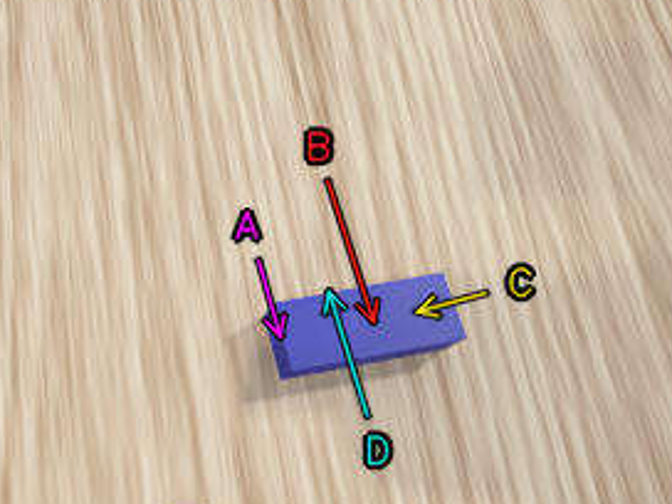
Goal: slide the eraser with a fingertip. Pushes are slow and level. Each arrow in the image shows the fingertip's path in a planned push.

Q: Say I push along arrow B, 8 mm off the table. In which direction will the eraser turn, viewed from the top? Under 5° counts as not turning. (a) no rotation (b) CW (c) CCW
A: b

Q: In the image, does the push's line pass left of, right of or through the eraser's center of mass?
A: Right of it

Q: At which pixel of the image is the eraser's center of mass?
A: (361, 326)
